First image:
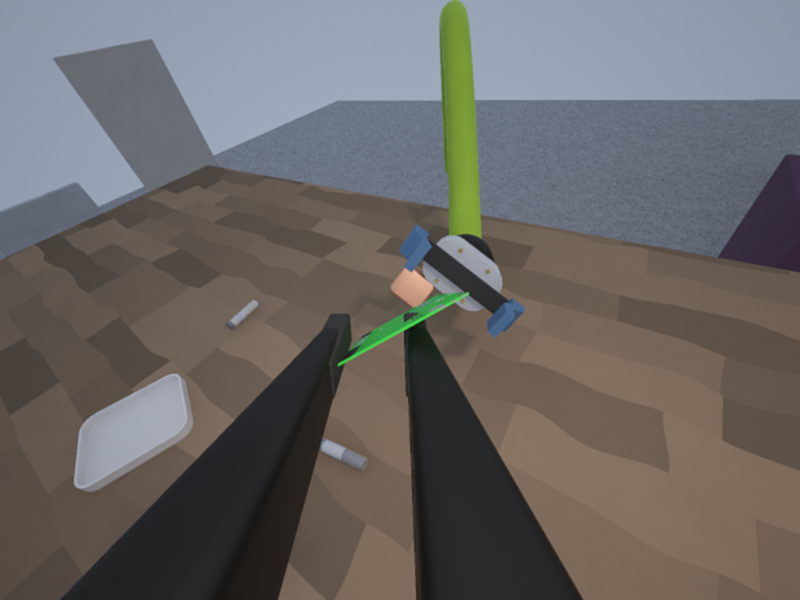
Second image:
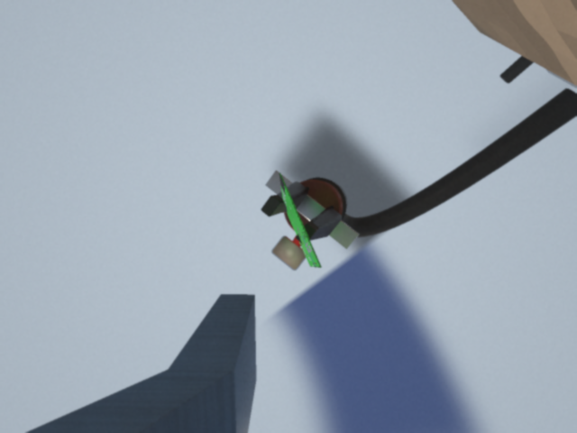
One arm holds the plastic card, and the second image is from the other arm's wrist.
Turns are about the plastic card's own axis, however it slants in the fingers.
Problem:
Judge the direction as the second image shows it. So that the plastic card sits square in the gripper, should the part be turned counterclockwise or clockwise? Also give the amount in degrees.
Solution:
28 degrees counterclockwise

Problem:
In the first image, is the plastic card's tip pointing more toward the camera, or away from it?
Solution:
away

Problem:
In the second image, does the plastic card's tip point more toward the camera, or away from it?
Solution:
toward
